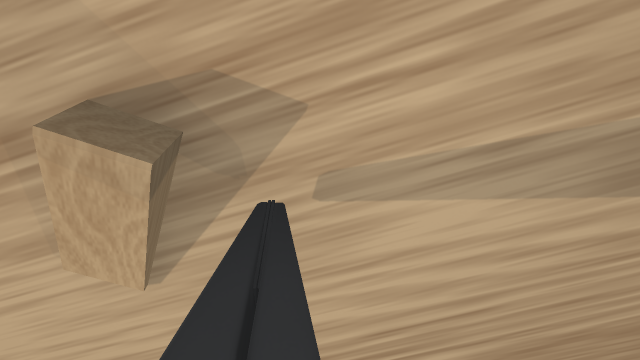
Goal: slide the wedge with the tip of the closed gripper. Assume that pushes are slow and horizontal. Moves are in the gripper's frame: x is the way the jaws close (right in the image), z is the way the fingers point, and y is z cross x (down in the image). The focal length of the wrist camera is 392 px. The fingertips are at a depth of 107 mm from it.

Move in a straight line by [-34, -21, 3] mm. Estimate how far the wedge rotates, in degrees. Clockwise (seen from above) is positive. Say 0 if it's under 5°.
-26
